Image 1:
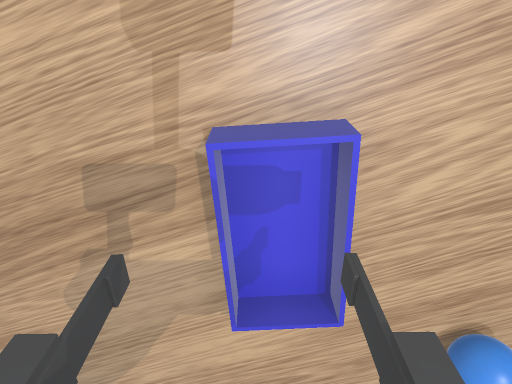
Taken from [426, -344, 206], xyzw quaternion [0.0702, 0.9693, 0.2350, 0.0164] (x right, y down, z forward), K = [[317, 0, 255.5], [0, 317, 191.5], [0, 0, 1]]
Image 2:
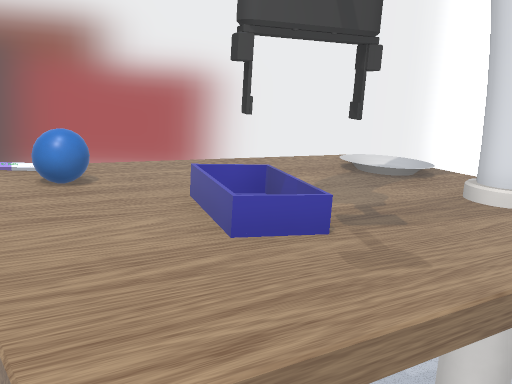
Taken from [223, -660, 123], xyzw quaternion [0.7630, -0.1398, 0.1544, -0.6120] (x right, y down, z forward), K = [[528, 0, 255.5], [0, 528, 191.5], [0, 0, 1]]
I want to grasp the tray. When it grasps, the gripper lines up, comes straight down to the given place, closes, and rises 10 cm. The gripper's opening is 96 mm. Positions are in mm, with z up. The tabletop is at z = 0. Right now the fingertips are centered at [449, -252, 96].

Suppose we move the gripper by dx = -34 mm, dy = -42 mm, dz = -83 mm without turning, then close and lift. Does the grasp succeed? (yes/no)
no

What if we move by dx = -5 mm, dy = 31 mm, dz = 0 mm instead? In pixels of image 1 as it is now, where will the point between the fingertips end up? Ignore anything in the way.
[256, 315]

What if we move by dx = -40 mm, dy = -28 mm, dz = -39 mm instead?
[307, 165]

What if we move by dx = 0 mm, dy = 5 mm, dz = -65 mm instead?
[241, 204]

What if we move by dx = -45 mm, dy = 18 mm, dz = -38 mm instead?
[321, 237]

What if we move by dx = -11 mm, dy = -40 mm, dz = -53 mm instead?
[246, 140]

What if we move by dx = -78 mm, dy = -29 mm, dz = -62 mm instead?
[368, 137]

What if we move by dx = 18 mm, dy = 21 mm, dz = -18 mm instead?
[209, 278]

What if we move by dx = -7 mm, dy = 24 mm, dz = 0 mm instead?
[258, 304]
